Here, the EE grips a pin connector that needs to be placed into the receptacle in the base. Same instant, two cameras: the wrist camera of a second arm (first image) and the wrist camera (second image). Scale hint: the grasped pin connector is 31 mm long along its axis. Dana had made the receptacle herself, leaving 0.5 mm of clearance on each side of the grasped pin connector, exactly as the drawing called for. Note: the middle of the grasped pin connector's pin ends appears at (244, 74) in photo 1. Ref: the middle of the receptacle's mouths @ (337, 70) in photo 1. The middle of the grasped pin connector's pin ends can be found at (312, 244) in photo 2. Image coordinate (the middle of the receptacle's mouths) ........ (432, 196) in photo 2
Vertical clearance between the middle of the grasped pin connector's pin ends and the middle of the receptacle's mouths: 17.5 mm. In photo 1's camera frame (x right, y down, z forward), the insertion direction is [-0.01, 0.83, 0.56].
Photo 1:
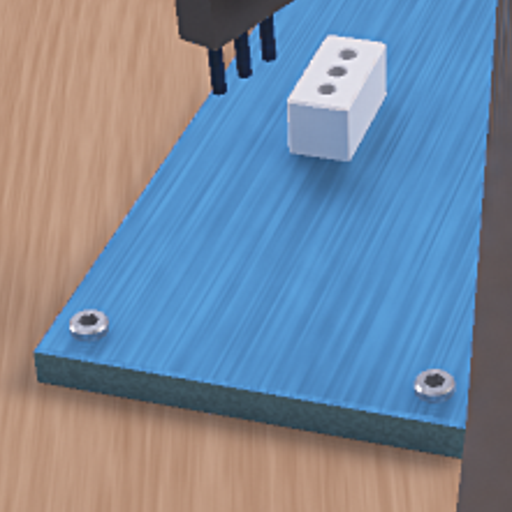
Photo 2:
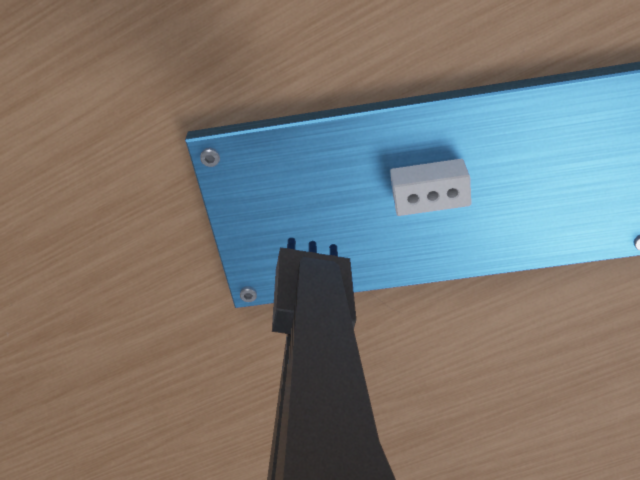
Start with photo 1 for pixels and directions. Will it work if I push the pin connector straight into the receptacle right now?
No. Swing the pin connector's tail end 2° right, pivoting on its tip. Roll it 20° counterclockwise, as seen from its tail end. Shift the pin connector 12.8 mm right and 28.4 mm away from the camera. Then push it straight in.
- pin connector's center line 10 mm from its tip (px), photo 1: (237, 7)
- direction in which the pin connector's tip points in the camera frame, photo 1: [0.03, 0.84, 0.53]
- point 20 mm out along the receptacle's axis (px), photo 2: (445, 240)
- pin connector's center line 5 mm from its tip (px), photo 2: (312, 255)
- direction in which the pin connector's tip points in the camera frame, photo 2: [-0.01, -0.52, 0.86]
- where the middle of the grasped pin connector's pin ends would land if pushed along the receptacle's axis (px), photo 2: (312, 205)
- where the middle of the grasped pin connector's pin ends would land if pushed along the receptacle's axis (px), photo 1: (251, 183)
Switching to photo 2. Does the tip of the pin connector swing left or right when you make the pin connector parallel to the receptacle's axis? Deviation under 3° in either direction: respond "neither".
neither
